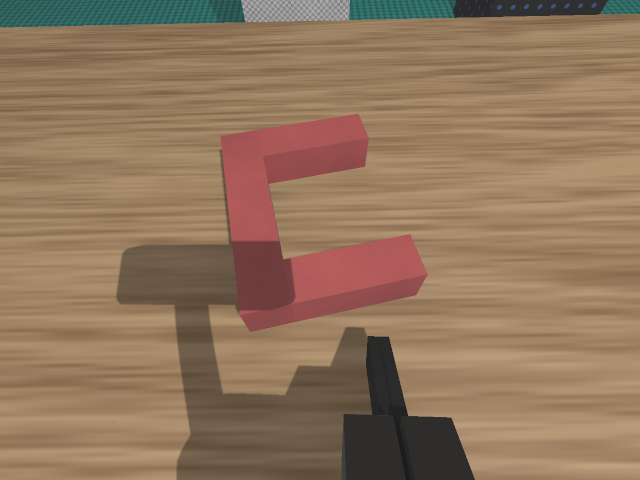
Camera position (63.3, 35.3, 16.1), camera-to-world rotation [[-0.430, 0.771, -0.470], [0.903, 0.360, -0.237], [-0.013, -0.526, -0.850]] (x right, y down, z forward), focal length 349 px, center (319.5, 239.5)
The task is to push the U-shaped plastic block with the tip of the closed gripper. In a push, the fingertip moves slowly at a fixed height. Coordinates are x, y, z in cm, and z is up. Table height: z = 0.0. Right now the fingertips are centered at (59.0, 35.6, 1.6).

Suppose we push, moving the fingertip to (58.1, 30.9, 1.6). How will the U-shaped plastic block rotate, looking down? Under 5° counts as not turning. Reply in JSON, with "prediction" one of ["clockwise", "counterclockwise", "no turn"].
{"prediction": "clockwise"}

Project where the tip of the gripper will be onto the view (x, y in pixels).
(286, 284)

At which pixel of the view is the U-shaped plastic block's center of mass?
(294, 212)

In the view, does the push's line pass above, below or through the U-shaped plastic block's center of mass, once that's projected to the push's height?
Below it
